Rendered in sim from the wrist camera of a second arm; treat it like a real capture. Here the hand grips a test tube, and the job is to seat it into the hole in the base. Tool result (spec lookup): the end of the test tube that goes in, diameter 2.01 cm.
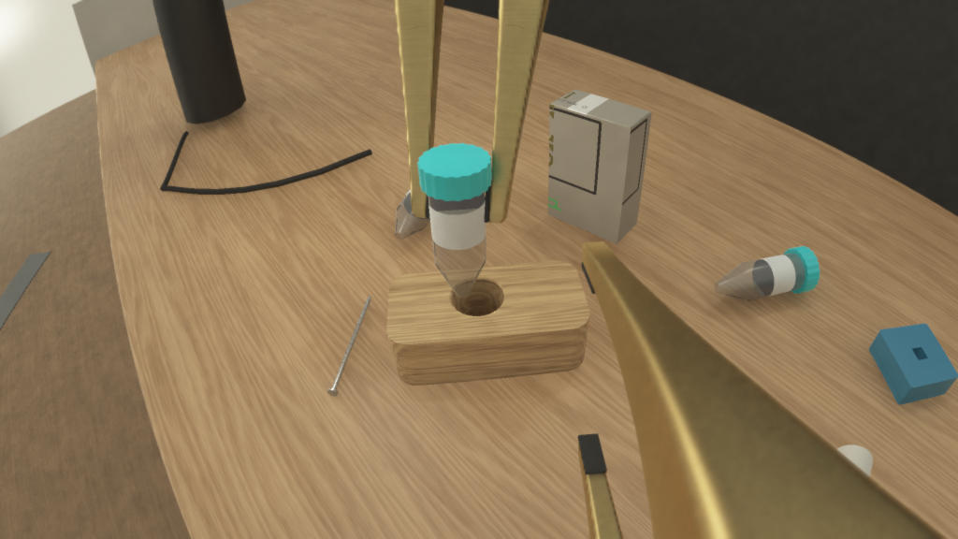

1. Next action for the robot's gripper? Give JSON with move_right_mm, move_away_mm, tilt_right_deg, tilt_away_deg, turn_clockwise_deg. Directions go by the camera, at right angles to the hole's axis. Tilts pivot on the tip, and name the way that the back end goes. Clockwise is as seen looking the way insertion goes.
{"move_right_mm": 6.3, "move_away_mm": 12.0, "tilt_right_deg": -2, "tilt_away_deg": -2, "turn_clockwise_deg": 0}

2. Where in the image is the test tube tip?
[462, 293]

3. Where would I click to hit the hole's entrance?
[477, 295]

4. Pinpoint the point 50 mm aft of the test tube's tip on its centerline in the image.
[456, 187]

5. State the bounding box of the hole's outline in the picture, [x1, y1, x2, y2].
[451, 277, 504, 315]

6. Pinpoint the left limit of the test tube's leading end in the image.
[456, 294]

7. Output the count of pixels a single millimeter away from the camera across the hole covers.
1.6

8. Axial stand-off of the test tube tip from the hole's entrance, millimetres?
14 mm

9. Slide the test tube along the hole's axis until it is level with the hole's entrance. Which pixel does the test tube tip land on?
[465, 316]

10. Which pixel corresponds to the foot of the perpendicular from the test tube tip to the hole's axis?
[475, 272]

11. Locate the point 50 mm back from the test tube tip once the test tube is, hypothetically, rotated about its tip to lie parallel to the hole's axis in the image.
[452, 190]
